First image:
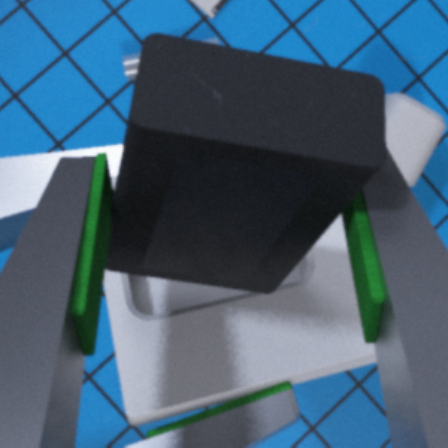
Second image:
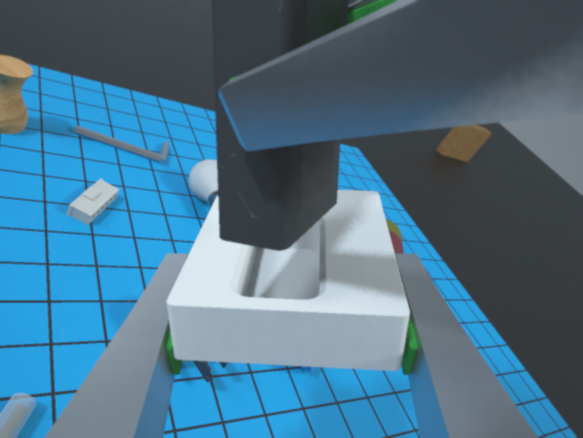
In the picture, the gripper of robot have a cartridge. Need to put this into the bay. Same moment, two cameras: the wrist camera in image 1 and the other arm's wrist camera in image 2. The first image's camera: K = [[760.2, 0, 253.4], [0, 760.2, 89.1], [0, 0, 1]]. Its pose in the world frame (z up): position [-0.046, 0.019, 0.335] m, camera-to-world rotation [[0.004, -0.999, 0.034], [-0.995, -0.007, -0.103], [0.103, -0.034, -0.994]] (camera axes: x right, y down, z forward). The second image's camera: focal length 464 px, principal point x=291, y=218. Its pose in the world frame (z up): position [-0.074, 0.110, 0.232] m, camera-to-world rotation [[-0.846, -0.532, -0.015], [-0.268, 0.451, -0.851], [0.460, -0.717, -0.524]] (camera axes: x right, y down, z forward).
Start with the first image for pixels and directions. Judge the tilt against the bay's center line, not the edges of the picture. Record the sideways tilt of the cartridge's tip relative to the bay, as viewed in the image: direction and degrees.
Left, 7°
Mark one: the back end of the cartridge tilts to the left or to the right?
right
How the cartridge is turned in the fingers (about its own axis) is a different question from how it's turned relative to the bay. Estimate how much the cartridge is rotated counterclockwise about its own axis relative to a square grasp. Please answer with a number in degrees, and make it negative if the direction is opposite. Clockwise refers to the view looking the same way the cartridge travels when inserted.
-7
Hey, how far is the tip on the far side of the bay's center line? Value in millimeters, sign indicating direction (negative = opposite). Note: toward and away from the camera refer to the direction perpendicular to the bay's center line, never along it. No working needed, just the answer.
-2.8
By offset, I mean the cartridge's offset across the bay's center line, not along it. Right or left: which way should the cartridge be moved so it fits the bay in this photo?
right
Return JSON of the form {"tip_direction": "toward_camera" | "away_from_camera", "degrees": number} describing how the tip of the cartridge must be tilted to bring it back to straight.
{"tip_direction": "away_from_camera", "degrees": 3}
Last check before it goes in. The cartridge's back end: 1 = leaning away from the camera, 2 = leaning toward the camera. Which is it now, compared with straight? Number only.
1
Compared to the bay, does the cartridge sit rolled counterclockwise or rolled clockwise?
Clockwise
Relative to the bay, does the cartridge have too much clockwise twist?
Yes.
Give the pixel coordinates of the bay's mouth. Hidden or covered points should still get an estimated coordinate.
x=216, y=254
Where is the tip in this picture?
x=194, y=245
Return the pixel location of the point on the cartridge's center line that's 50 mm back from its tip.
x=246, y=136
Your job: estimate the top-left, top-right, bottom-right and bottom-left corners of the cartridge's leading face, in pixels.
x=112, y=196, x=280, y=223, x=277, y=295, x=98, y=270
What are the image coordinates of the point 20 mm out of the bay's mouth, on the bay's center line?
x=222, y=224
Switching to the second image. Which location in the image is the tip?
x=284, y=218
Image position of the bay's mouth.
x=283, y=248
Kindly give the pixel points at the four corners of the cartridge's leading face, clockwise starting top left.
x=214, y=239, x=284, y=194, x=339, y=201, x=285, y=252
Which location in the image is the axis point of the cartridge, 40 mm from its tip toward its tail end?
x=287, y=41
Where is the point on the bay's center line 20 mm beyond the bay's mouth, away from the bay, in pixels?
x=283, y=178
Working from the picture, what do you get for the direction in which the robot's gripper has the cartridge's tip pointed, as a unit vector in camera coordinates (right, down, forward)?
[-0.02, 0.94, 0.34]
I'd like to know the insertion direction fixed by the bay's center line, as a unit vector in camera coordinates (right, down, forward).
[-0.01, 0.89, 0.46]
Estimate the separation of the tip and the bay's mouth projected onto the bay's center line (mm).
12.0 mm
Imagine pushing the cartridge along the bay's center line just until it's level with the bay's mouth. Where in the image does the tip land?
x=284, y=260
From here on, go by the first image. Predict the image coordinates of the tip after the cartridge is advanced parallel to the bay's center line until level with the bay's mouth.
x=192, y=262
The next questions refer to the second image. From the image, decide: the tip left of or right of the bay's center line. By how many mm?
Right, 0.3 mm
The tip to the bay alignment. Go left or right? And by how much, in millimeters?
Left, 0.3 mm
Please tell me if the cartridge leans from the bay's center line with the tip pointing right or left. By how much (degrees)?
Left, 1°
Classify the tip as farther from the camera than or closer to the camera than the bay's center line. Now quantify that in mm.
Closer, 5.9 mm
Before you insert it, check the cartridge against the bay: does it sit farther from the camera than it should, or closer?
Closer
